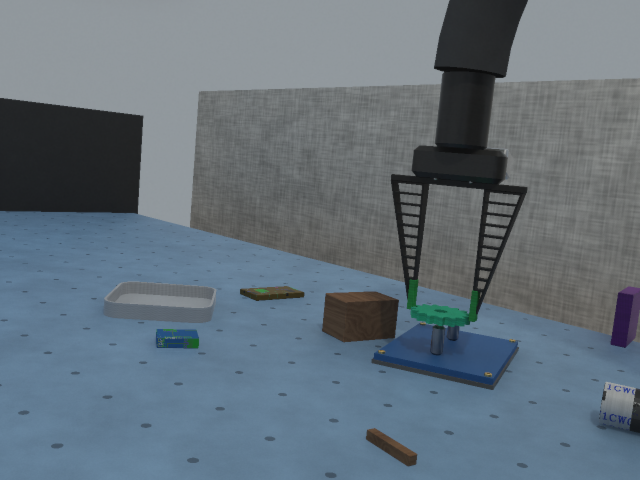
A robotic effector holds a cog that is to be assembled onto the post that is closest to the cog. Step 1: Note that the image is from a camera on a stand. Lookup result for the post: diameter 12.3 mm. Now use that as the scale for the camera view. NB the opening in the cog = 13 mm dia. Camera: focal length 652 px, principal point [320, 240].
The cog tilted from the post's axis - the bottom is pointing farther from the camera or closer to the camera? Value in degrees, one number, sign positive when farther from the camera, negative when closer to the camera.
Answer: 0

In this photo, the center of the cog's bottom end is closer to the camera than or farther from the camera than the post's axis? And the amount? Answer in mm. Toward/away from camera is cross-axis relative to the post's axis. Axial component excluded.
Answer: Unclear from this view: somewhere between 9.0 mm closer and 9.0 mm farther. I'd look again from closer, or from another side.

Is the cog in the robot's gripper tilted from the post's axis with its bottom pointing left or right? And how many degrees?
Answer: 0°

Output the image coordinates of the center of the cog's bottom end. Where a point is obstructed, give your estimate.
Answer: [440, 319]

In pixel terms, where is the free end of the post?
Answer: [439, 325]

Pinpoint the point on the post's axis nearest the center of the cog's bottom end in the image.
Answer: [440, 319]

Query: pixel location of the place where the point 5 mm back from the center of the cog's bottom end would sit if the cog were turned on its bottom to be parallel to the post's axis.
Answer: [440, 314]

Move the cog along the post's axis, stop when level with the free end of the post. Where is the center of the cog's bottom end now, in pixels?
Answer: [439, 325]

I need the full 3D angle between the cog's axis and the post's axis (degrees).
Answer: 0
